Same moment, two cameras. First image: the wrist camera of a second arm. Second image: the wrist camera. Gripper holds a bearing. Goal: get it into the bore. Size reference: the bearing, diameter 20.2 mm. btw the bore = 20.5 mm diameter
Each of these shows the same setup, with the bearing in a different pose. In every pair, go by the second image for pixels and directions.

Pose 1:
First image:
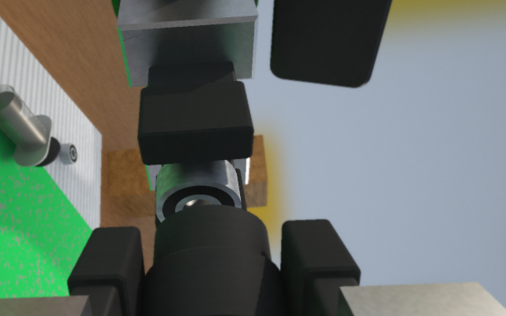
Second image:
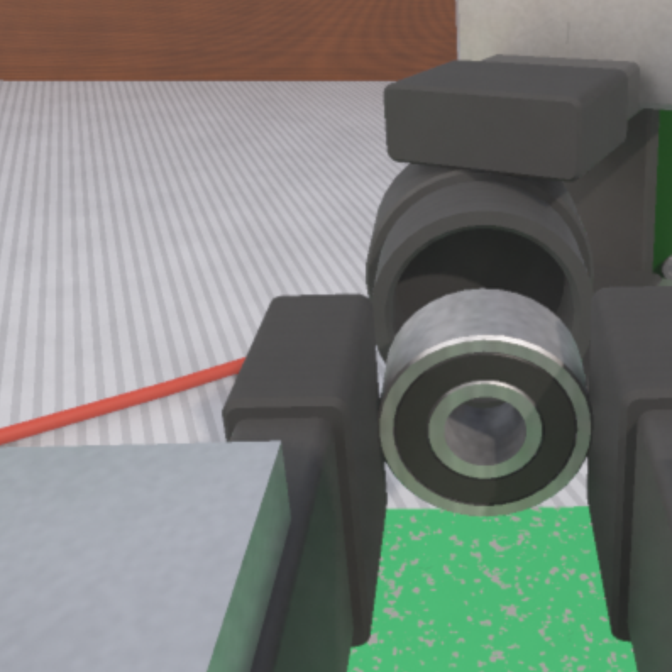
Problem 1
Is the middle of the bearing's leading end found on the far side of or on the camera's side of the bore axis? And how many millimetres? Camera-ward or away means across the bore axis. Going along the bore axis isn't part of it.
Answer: far side, 2.6 mm

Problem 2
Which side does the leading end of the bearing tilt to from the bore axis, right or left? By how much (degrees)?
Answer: right, 1°
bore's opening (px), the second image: x=483, y=316
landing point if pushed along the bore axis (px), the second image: x=481, y=338

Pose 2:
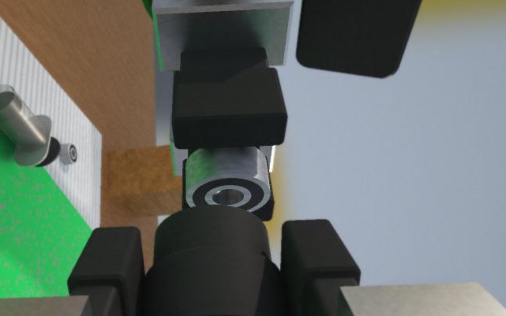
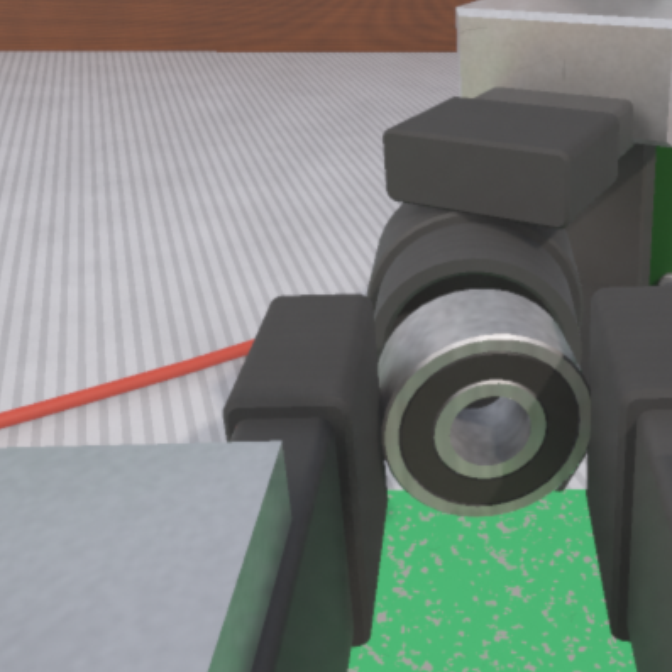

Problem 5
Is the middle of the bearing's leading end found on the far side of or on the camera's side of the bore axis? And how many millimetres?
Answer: camera's side, 4.4 mm

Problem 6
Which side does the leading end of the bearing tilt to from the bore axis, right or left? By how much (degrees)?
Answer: left, 9°
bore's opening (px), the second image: x=474, y=355
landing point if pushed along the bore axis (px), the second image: x=474, y=321

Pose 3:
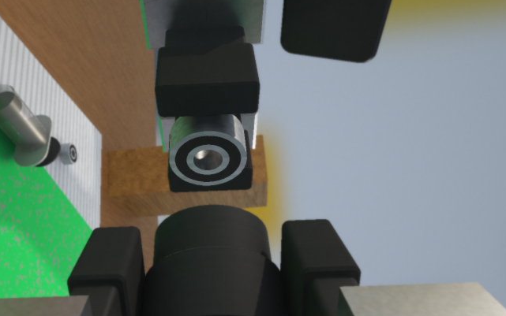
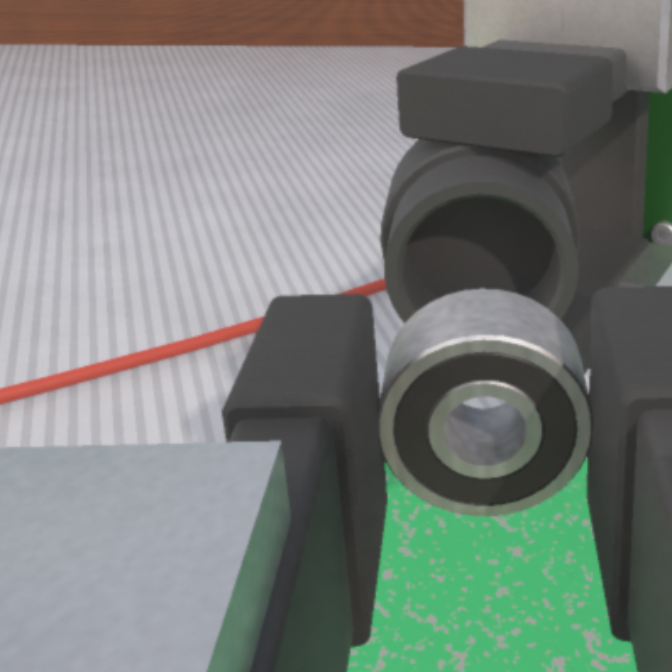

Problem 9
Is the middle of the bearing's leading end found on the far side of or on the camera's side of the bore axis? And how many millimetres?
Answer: 0.0 mm

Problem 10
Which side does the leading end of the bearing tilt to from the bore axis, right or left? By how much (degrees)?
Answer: 0°
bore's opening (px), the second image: x=481, y=273
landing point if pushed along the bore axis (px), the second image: x=481, y=273

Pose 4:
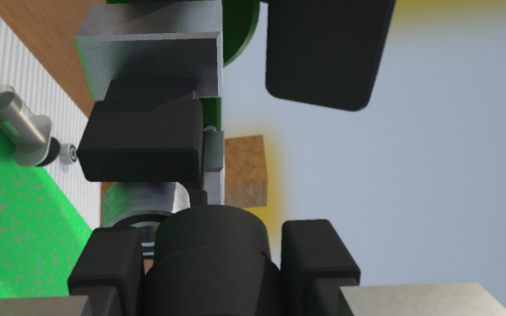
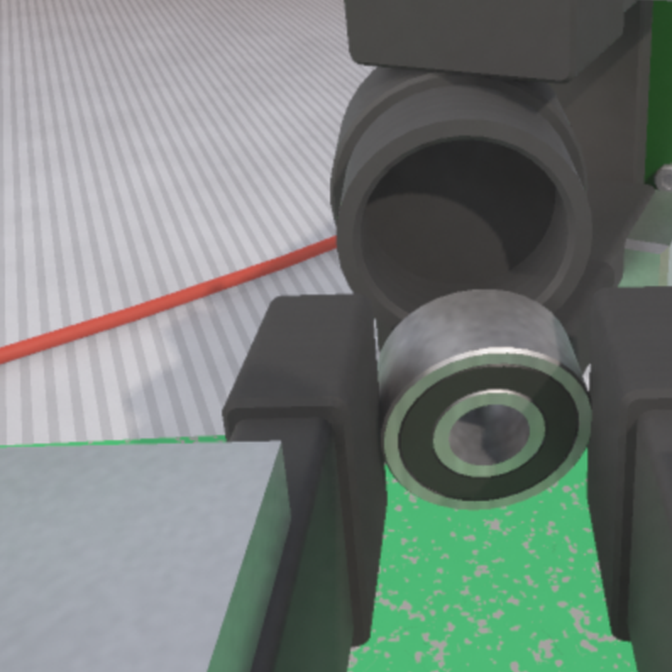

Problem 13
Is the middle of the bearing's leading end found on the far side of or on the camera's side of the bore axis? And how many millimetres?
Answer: far side, 14.2 mm

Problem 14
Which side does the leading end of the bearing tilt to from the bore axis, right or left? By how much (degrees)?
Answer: left, 4°
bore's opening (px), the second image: x=465, y=240
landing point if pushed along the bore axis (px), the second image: x=473, y=361
